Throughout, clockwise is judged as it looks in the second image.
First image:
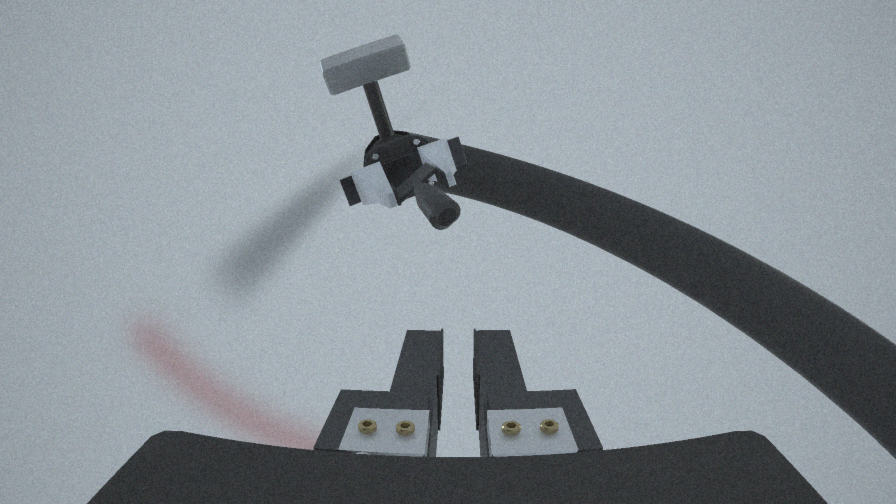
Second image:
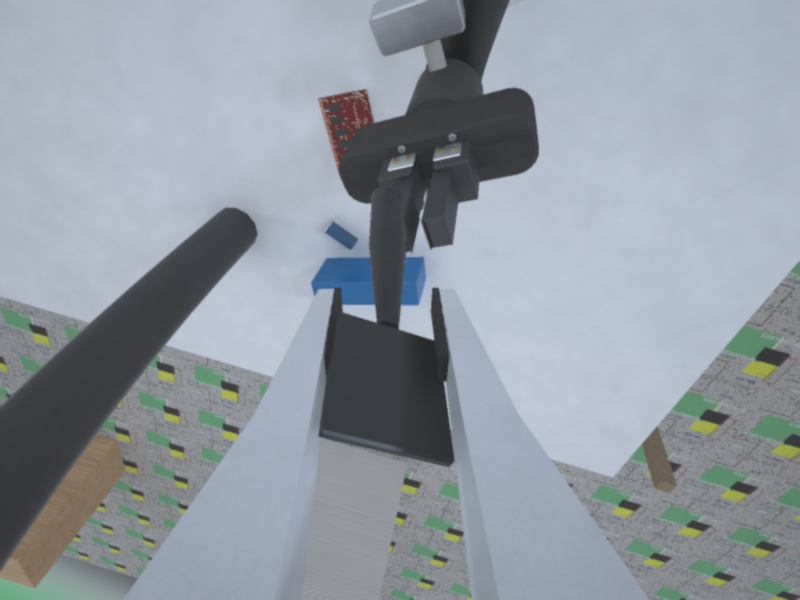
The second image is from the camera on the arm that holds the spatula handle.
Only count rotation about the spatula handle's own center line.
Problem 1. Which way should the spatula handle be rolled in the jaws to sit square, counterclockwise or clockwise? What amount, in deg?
counterclockwise, 21.9°
